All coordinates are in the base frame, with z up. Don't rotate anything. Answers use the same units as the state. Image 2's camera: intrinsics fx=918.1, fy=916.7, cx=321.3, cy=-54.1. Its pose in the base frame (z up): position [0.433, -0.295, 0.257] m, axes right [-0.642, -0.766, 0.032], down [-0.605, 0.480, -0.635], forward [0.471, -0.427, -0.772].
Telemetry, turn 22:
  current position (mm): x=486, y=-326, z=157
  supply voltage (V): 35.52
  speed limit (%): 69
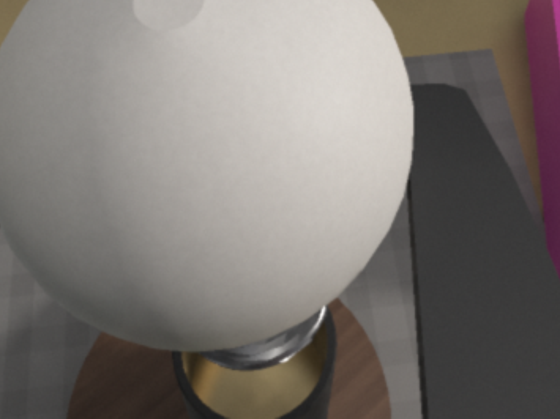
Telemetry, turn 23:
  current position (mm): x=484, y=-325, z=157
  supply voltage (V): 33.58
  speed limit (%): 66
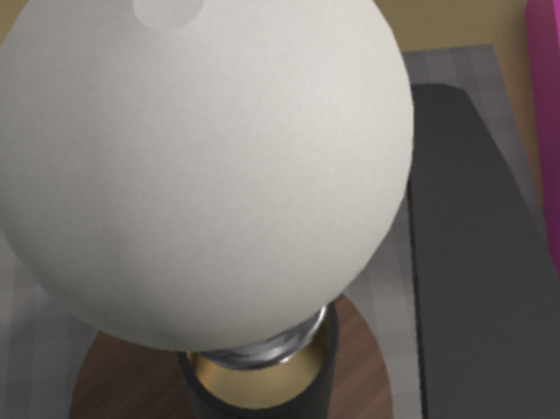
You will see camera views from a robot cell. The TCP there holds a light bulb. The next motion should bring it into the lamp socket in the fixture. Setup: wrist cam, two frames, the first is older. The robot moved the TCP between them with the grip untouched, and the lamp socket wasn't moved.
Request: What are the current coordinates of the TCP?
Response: x=484, y=-325, z=157

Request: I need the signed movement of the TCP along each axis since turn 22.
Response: x=-2, y=1, z=0
